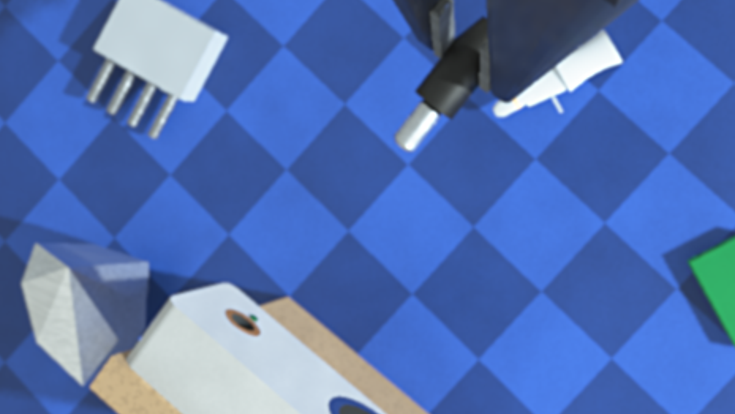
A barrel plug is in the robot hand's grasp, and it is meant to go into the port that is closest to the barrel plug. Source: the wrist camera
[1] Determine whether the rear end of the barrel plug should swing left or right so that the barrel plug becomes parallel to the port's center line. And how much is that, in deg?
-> 1 degree left
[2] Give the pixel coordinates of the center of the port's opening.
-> x=242, y=322
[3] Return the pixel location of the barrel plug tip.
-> x=401, y=146
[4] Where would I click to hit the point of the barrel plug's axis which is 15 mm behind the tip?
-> x=444, y=90
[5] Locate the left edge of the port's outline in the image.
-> x=231, y=314
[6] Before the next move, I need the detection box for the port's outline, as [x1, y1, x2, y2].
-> [231, 313, 254, 331]
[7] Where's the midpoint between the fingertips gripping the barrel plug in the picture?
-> x=467, y=66
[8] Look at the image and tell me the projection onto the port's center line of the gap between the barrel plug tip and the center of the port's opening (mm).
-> 51.1
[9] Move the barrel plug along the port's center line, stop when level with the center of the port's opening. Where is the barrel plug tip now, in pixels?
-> x=261, y=337
